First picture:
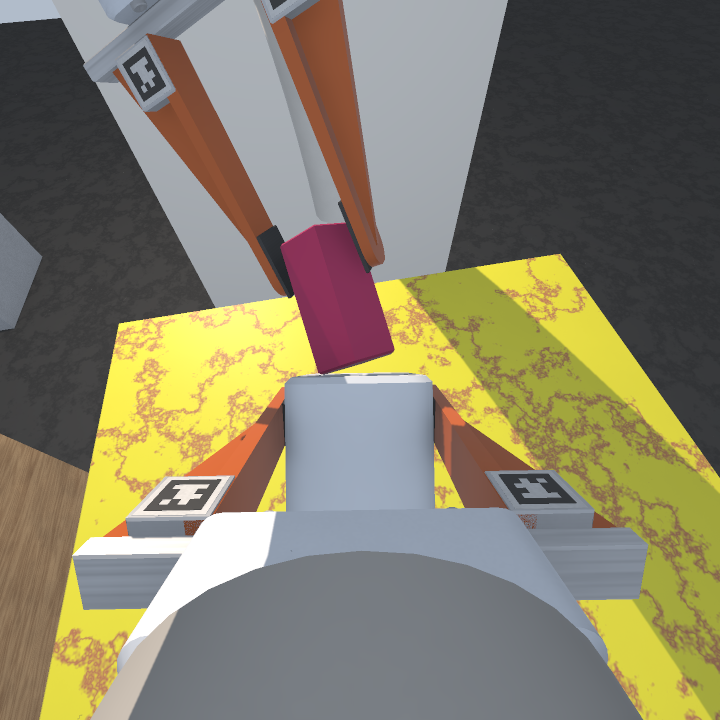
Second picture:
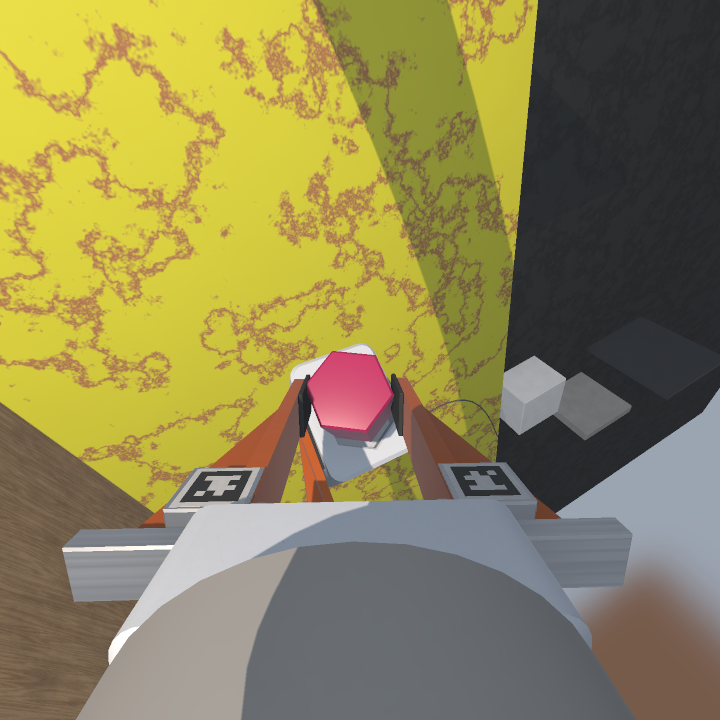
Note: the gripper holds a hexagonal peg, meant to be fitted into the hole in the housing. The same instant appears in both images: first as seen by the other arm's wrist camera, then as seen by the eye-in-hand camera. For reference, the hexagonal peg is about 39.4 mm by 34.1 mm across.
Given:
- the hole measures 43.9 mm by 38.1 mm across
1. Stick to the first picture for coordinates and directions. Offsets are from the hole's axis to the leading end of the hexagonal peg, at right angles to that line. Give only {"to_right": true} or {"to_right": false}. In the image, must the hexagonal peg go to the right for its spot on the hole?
{"to_right": true}
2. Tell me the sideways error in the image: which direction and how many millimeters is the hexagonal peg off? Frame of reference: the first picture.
Left, 2 mm
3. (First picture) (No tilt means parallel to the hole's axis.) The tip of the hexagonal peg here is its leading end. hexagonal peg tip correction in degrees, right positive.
-16
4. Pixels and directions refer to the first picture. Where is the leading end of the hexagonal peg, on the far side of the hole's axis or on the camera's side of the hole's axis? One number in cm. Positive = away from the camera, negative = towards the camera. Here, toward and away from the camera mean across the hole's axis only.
0.2
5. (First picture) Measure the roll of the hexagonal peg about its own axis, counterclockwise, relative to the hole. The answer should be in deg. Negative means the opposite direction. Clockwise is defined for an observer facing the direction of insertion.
-2
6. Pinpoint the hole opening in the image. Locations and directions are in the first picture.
x=362, y=374
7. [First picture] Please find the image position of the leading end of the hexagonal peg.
x=357, y=363
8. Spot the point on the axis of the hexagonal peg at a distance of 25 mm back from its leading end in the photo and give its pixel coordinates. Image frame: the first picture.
x=341, y=311
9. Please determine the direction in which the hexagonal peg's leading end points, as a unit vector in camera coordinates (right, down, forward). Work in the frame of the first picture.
[0.29, 0.96, -0.04]
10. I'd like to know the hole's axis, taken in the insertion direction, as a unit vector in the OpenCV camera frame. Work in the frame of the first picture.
[0.02, 1.00, -0.01]
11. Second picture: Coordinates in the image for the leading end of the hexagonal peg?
x=358, y=410
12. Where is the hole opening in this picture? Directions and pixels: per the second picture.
x=360, y=413
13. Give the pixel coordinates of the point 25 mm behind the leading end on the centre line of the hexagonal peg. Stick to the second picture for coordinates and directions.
x=354, y=403
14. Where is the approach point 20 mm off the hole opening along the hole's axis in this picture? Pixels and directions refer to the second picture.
x=368, y=404
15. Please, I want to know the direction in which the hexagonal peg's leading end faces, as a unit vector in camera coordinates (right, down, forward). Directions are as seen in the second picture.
[0.06, 0.28, 0.96]
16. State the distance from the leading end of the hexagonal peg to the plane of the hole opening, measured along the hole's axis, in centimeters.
0.5
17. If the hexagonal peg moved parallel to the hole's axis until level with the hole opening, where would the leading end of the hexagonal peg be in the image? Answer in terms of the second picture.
x=356, y=412
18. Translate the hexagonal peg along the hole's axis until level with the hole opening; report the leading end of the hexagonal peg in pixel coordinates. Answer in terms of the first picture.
x=358, y=374
